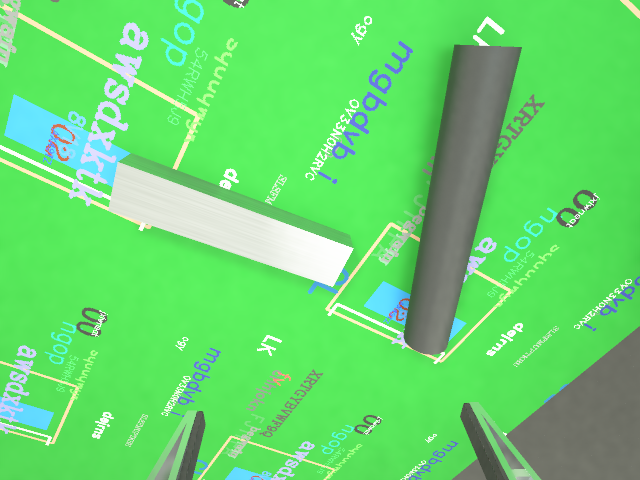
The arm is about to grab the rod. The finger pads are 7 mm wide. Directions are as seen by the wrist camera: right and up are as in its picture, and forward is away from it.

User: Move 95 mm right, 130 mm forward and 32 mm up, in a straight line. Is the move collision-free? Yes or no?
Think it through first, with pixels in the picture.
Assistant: Path of the gripper's tip: (335, 413) to (471, 275)
Height above the table: 152 mm to 27 mm
Nothing is in the way.
Answer: Yes

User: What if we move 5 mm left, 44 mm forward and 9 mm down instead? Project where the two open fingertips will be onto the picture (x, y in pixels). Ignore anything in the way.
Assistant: (225, 391) and (413, 385)

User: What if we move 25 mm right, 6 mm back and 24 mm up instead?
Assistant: (281, 347) and (548, 341)

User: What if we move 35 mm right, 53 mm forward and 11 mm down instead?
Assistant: (316, 387) and (493, 382)

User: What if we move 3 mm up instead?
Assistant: (204, 408) and (461, 400)

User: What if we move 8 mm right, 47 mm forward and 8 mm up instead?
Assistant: (255, 349) and (439, 345)

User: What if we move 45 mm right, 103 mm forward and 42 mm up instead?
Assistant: (335, 262) and (473, 260)
